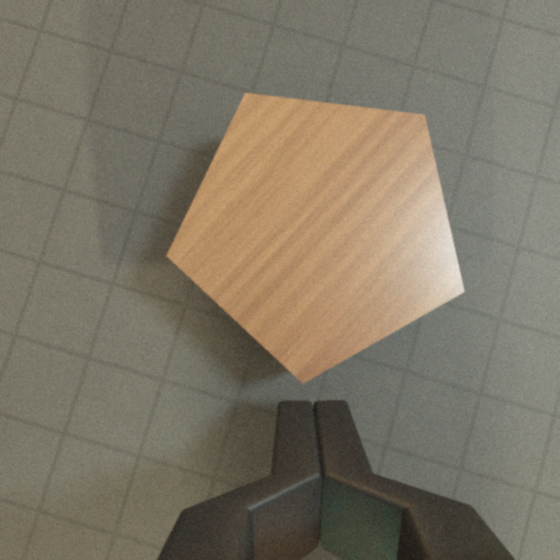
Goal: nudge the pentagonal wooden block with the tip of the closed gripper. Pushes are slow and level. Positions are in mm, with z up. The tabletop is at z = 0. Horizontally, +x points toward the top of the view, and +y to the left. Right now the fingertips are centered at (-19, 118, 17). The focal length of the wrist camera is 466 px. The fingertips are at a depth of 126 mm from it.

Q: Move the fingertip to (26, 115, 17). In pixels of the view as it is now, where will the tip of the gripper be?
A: (324, 266)

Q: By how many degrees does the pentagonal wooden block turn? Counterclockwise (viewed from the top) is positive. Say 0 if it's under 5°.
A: 0

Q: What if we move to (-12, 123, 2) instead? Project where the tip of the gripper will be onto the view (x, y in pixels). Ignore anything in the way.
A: (293, 395)
